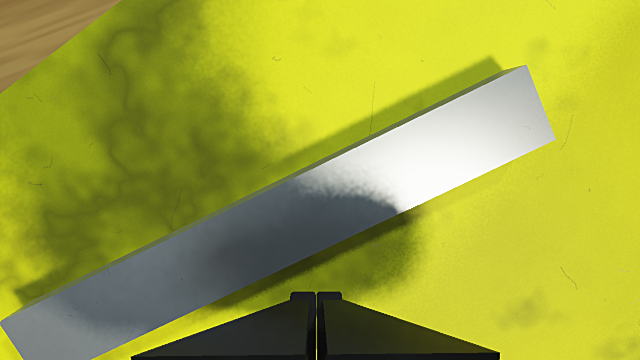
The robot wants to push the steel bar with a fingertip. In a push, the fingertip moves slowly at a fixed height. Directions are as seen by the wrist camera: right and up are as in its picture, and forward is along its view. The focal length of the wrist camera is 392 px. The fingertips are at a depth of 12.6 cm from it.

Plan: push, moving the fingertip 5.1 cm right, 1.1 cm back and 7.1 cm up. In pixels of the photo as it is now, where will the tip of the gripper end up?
[487, 85]

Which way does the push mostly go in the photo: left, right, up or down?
up

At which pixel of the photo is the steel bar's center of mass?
[271, 227]

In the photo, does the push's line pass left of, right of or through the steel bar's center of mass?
Right of it

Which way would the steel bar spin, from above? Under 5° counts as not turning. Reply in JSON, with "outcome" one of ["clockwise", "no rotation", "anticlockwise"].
{"outcome": "anticlockwise"}

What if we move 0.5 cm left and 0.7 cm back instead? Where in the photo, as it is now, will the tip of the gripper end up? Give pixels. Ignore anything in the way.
[298, 323]
